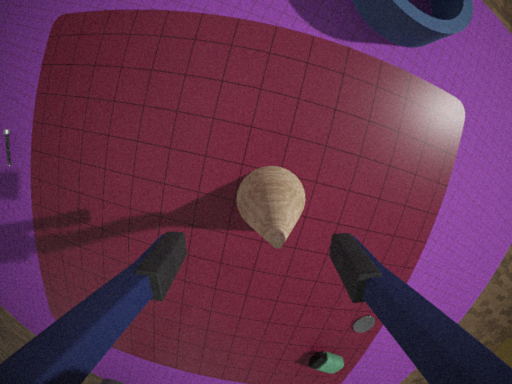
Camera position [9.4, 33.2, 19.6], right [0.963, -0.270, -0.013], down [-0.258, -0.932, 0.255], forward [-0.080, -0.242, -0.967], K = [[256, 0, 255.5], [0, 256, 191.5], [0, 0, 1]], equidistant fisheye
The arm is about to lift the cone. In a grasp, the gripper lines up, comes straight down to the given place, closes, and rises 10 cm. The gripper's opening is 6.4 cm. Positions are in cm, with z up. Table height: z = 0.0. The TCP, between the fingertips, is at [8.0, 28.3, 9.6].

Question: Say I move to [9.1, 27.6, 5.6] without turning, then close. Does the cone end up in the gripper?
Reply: Yes

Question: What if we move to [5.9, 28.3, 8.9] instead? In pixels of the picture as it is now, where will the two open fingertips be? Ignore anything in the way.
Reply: [152, 246] and [282, 250]

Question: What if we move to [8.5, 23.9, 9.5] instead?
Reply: [227, 313] and [348, 310]
